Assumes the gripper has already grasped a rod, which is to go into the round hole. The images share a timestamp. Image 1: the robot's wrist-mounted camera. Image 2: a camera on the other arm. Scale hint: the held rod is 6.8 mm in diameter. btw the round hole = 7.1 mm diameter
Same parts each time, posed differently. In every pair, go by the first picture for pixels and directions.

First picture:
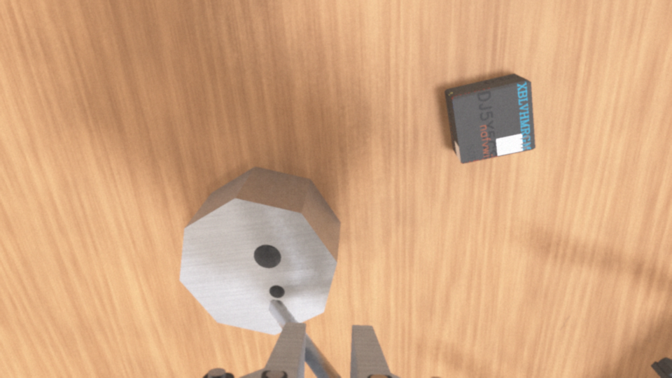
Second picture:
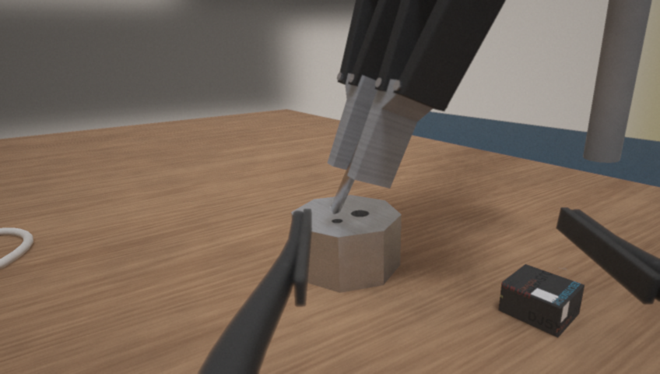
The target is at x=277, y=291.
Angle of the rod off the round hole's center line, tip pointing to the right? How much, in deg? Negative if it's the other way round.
-32

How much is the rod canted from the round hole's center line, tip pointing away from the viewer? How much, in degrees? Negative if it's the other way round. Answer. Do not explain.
+13

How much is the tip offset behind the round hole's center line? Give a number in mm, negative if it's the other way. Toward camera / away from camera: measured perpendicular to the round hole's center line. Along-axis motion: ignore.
+1.7

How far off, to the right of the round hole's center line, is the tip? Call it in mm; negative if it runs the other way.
-0.8

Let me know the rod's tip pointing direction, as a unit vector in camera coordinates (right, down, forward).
[-0.50, -0.31, 0.81]

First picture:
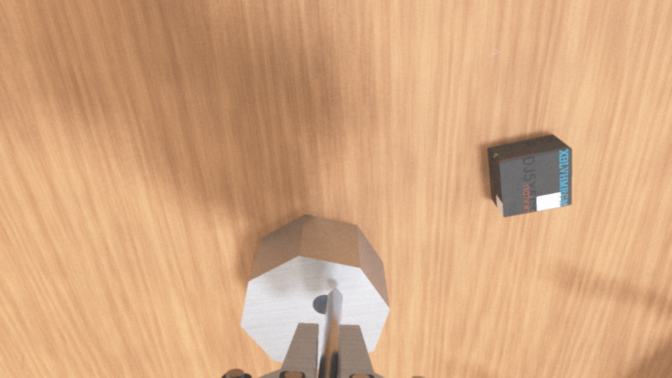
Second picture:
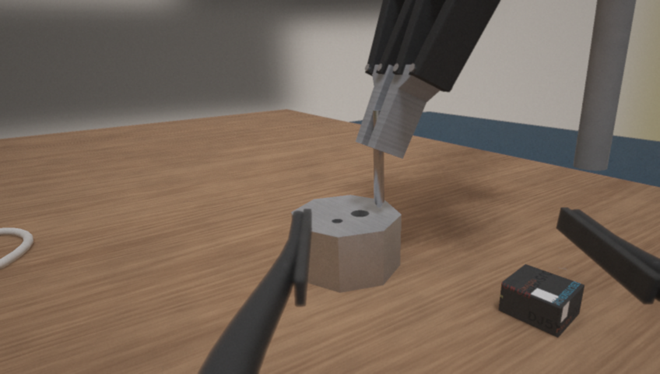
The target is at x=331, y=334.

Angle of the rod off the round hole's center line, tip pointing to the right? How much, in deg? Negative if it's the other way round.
+3

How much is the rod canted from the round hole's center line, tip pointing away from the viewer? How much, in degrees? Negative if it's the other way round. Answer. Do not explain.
+1

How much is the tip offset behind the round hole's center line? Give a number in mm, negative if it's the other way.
-29.9

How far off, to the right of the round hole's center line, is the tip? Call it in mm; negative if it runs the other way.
+1.5

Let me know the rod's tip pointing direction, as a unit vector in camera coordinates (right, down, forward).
[0.08, -0.43, 0.90]

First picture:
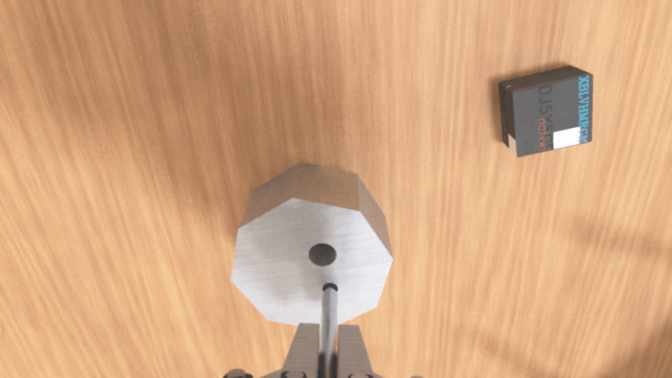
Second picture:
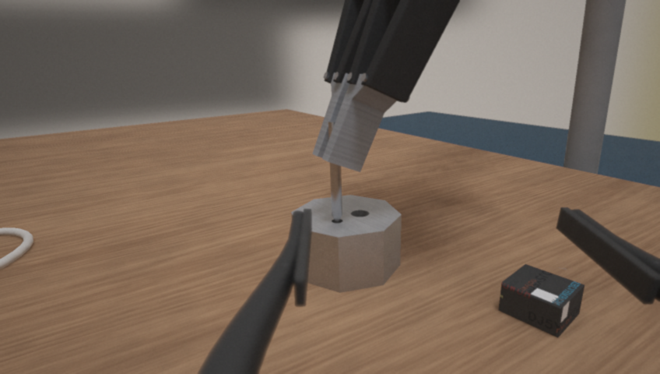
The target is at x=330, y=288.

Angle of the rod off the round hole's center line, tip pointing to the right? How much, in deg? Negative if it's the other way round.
0

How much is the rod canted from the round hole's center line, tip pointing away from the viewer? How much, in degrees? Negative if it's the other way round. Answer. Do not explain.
0

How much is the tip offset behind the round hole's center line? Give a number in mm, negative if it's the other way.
0.0

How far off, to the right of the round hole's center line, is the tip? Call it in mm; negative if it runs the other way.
0.0

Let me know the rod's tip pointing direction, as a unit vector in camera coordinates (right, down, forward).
[0.03, -0.45, 0.89]

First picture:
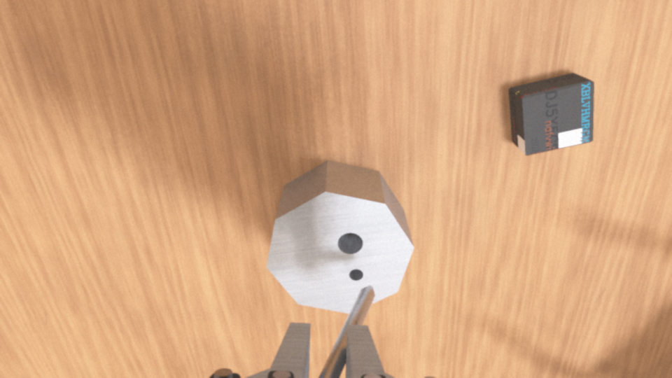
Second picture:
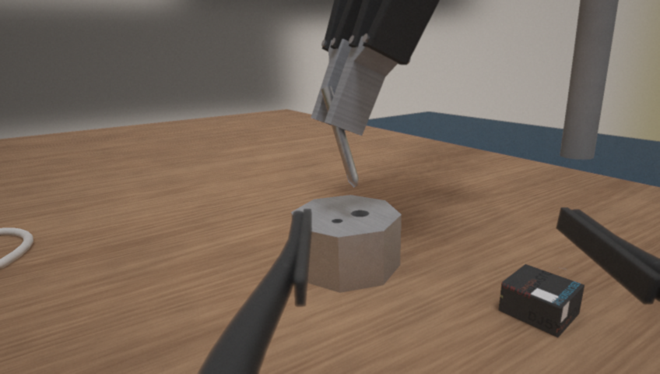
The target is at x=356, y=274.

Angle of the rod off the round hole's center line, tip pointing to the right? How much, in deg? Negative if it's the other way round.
+22

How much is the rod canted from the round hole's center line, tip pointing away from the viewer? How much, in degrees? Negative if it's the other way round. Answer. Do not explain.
-4

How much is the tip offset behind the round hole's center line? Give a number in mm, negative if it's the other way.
-10.0

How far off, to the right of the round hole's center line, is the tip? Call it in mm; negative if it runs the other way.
+6.2

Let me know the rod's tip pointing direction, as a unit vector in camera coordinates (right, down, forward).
[0.39, -0.50, 0.77]

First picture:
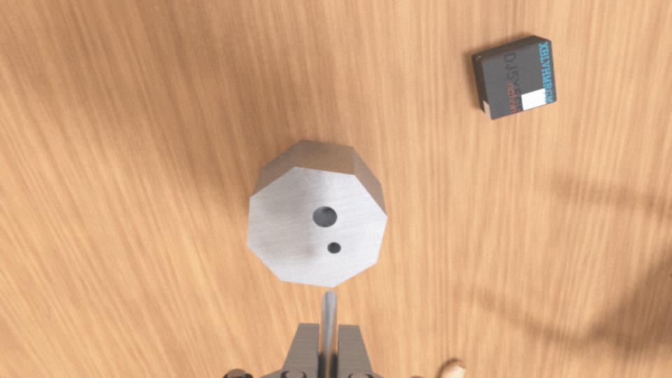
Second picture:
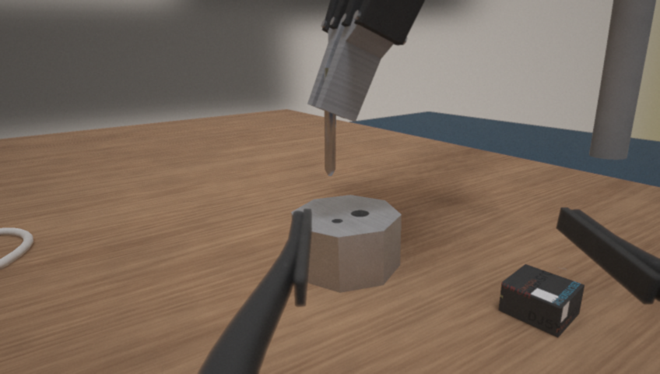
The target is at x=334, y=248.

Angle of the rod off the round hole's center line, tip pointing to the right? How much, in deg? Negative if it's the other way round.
0

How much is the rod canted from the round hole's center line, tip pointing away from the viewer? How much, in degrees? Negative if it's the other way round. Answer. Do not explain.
+2

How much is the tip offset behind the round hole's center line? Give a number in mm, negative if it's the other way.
+3.1

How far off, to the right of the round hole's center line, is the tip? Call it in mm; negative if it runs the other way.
-1.3

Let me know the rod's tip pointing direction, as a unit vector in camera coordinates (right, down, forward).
[0.03, -0.42, 0.91]
